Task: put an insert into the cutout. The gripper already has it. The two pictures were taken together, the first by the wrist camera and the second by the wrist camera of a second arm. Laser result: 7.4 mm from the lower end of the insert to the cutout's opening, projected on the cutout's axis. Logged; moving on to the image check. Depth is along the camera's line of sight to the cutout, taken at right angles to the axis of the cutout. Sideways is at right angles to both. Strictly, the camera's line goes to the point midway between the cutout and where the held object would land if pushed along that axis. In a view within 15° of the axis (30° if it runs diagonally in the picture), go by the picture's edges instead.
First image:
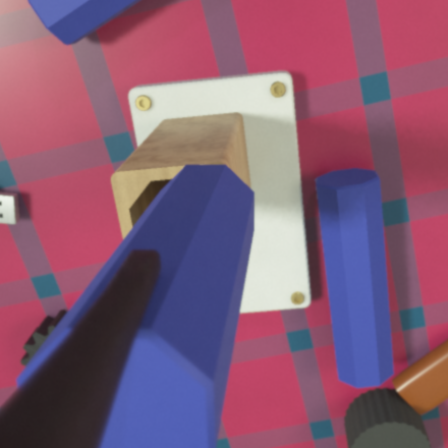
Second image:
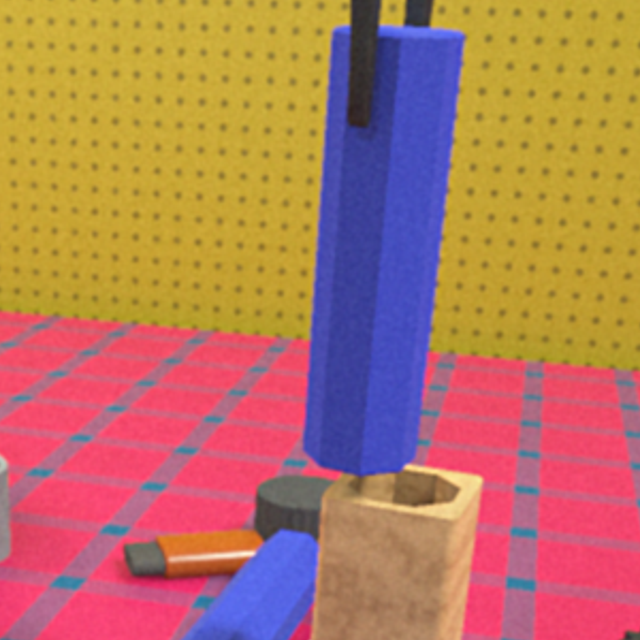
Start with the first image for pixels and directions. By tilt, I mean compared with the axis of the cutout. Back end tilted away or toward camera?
toward

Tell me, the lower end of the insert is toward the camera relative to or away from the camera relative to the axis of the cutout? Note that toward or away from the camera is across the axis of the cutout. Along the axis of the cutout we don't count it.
Toward

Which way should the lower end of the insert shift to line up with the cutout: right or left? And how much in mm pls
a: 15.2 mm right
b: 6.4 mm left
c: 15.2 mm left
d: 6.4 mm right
b

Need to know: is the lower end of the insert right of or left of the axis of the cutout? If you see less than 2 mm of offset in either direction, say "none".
Right

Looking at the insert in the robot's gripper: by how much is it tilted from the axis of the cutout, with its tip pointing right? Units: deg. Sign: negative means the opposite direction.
2

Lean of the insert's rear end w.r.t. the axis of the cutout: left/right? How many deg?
Left, 2°

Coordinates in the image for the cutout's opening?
(177, 222)

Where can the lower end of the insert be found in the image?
(208, 209)

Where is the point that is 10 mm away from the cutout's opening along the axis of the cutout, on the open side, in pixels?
(171, 235)

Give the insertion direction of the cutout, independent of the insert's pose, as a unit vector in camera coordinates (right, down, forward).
[0.01, -0.39, 0.92]

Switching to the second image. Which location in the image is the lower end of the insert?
(358, 456)

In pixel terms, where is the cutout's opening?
(404, 486)

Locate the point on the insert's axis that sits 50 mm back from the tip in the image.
(379, 237)

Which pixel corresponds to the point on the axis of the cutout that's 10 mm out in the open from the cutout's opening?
(408, 446)

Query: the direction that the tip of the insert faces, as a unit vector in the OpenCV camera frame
[-0.03, 0.89, 0.45]

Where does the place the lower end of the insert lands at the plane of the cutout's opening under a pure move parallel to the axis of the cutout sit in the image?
(355, 487)

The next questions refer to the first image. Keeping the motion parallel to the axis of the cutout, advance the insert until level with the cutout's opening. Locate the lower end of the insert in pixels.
(211, 200)

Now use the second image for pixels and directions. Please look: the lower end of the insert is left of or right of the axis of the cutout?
Left

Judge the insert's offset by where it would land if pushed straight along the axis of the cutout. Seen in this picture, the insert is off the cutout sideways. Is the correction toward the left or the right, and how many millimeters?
Toward the right, 11.2 mm
